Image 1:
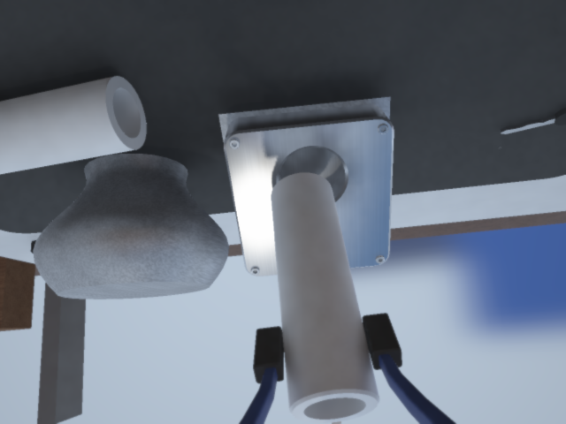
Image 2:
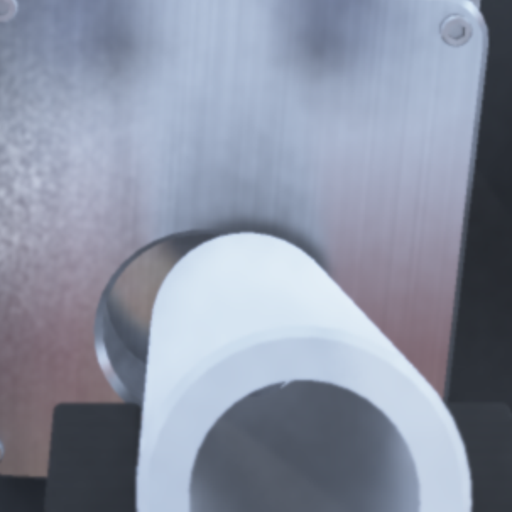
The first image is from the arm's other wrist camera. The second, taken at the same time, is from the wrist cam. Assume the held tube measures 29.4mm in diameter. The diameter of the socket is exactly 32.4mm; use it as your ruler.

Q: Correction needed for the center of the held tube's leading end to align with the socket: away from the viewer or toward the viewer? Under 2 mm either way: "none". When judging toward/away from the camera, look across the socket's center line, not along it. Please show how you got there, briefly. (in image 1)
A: Image 1: tip at x=301, y=195, socket at x=312, y=179
Image 2: tip at x=247, y=330, socket at x=204, y=332
Let g be the gap along the axis, d the offset away from image 1's camera, and s the offset to the right in image 1
s ≈ -6.4 mm
In image 1 it looks 6.4 mm out along the axis: 0.45 g + 0.89 d + 0.03 s = 6.4
In image 2 it looks 0.1 mm out along the axis: 0.44 g - 0.9 d - 0.05 s = 0.1
Solving: g = 7.2 mm, d = 3.8 mm
Final answer: Toward
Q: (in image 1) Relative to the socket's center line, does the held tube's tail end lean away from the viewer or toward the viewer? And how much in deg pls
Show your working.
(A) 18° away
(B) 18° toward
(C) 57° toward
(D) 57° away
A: If it were straight, the held tube would be seen about 28° from end-on
It's seen about 46° from end-on
Its tail end leans 46 - 28 = 18° away from the viewer, so its tip points toward the viewer
Final answer: A
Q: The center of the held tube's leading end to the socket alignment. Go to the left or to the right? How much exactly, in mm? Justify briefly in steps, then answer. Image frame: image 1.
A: Tip at x=301, y=195, socket at x=312, y=179
Gap along the axis ≈ 7.2 mm
Pushed straight in, it lands at x=300, y=188
Its miss has a component of 13.2 px to the left
Scale that way ≈ 2.06 px/mm
Offset = 13.2 / 2.06 = 6.4 mm
Final answer: Right, 6.4 mm
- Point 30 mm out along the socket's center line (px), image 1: x=318, y=210
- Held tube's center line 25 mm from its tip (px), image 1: x=307, y=236
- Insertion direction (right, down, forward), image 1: [-0.03, -0.50, 0.86]
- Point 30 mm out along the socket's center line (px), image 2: x=211, y=430
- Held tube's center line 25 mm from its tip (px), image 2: x=256, y=357
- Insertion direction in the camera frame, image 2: [0.01, -0.25, 0.97]
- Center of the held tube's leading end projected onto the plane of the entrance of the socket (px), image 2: x=244, y=309
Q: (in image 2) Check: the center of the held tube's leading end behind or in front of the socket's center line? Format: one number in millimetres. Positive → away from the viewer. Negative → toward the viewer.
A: -3.3
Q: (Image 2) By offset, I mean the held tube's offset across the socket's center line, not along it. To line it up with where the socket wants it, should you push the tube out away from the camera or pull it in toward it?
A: Push out
